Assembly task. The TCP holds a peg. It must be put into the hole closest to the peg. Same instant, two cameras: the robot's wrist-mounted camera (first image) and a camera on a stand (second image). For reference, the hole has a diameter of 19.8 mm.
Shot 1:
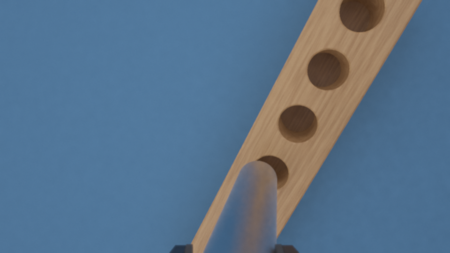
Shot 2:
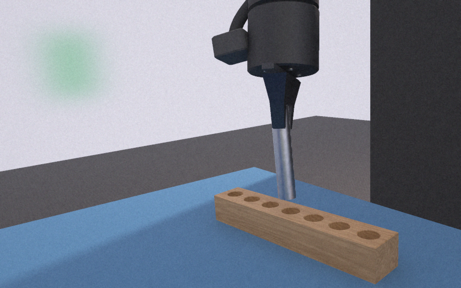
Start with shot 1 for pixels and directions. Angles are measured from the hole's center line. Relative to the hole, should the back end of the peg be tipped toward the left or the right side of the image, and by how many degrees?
Toward the left side, 2 degrees
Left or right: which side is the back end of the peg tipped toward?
Right
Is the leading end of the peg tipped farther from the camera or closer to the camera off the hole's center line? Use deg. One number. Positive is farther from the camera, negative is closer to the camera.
4
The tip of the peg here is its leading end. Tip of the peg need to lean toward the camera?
Yes
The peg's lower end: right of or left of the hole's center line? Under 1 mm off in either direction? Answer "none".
Left
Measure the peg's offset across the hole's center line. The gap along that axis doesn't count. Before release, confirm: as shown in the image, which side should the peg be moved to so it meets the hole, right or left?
Right
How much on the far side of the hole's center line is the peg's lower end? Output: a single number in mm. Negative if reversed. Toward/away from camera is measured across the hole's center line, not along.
-0.8
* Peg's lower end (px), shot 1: (257, 179)
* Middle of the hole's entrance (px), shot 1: (269, 173)
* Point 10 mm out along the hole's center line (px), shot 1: (268, 180)
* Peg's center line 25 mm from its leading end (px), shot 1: (253, 197)
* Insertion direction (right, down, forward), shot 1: [0.22, -0.18, 0.96]
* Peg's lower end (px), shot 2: (287, 197)
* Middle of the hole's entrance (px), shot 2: (290, 210)
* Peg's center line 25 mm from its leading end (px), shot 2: (285, 174)
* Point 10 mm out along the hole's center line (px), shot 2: (290, 201)
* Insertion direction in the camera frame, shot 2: [0.07, 0.98, 0.20]
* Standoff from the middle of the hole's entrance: 16.7 mm
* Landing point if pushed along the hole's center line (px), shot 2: (287, 212)
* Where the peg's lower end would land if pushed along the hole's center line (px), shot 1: (261, 169)
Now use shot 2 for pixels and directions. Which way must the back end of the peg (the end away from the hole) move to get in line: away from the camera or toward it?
Toward it
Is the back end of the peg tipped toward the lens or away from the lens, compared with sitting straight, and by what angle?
Away from the lens, 4°
